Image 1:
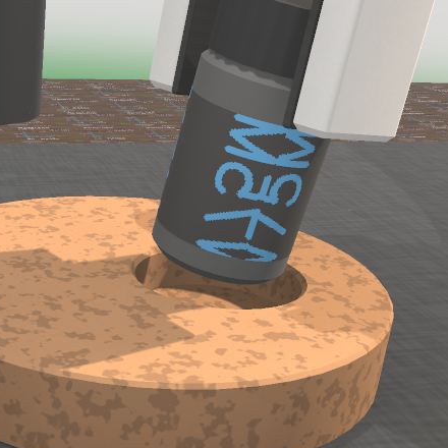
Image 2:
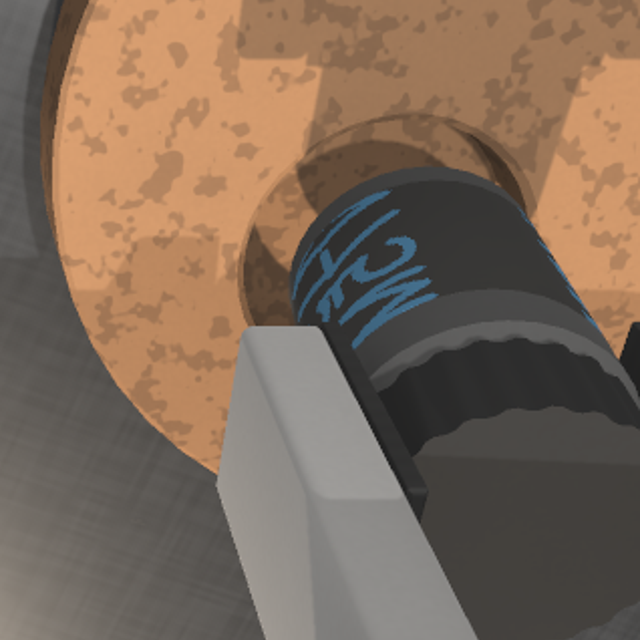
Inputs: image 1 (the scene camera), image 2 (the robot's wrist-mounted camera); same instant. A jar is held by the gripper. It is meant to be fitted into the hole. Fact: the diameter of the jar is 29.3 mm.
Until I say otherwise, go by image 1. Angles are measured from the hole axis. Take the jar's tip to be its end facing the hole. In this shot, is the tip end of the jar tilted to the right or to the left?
It's tilted to the left.

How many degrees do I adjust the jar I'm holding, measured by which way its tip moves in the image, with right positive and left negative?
9°

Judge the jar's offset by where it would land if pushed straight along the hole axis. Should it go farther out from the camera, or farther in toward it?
Farther in toward the camera, 1 mm.

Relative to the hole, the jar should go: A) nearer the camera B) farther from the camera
A

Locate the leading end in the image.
(215, 257)

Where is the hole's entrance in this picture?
(218, 274)

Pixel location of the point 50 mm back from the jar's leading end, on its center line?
(290, 19)

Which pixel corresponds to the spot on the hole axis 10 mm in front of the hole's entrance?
(224, 229)

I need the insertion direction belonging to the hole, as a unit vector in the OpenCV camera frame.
[-0.06, 0.89, 0.46]

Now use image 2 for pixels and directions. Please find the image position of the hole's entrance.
(387, 261)

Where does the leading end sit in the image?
(408, 270)

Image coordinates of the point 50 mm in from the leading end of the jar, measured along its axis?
(510, 509)

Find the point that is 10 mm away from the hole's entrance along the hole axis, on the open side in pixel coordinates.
(414, 290)

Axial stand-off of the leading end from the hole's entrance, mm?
3 mm

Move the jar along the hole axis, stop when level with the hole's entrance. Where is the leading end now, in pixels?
(399, 261)

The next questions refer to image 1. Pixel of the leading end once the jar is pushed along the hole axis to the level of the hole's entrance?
(213, 271)

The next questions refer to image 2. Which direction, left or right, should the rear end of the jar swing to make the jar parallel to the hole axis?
Right

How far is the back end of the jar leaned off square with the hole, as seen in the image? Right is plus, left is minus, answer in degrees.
-7°
